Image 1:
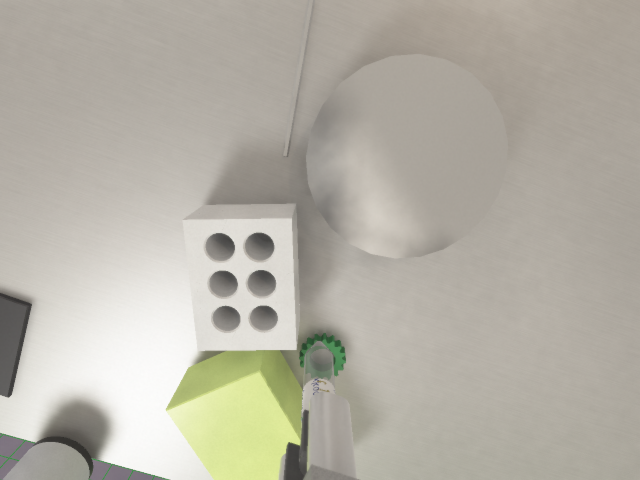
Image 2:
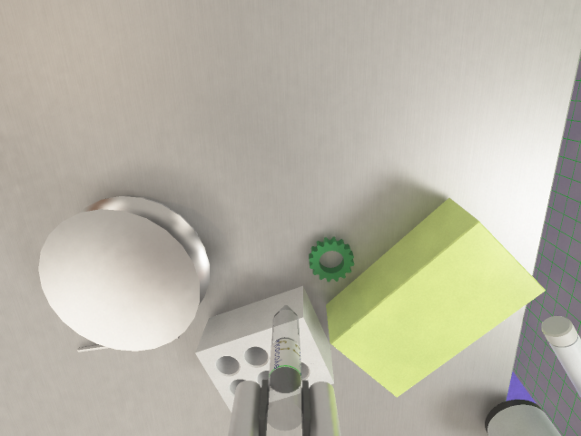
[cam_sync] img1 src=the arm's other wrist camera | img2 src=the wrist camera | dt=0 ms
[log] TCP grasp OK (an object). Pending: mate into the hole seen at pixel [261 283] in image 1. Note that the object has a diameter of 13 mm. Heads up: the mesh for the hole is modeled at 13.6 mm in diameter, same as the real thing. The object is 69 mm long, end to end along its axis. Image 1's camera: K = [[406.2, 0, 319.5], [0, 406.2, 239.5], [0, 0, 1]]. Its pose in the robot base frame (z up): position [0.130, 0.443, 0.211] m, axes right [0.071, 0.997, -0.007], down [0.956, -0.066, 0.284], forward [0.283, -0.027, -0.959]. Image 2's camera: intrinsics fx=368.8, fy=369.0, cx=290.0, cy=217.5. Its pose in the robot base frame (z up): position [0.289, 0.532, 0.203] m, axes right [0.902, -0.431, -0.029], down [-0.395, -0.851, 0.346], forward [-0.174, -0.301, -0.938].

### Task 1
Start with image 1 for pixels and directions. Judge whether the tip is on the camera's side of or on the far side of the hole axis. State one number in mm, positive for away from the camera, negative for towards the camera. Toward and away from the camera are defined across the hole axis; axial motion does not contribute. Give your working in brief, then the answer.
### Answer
Image 1: tip at x=318, y=343, hole at x=261, y=283
Image 2: tip at x=286, y=307, hole at x=255, y=357
Let g be the gap along the axis, d the offset away from image 1's camera, and s the offset to the right in image 1
s ≈ 31.6 mm
In image 1 it looks 17.7 mm out along the axis: 0.41 g + 0.89 d - 0.18 s = 17.7
In image 2 it looks -26.4 mm out along the axis: 0.66 g - 0.27 d - 0.7 s = -26.4
Solving: g = 3.6 mm, d = 24.6 mm
Answer: 24.6
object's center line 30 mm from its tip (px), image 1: x=318, y=384
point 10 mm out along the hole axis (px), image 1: x=258, y=292
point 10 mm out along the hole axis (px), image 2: x=253, y=370
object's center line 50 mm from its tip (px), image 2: x=285, y=376
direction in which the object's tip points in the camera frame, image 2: [0.00, -0.32, 0.95]
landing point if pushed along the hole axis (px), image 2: x=286, y=304
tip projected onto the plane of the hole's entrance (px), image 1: x=318, y=339

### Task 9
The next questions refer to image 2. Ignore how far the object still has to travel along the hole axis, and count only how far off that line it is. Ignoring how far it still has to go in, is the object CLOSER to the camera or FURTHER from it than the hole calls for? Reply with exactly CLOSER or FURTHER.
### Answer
CLOSER

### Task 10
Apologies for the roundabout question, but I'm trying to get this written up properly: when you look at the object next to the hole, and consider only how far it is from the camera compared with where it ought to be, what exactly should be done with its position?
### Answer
Move it farther from the camera

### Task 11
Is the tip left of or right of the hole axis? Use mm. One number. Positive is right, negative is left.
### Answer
13.1

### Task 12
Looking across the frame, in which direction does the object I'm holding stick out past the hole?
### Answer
To the right.
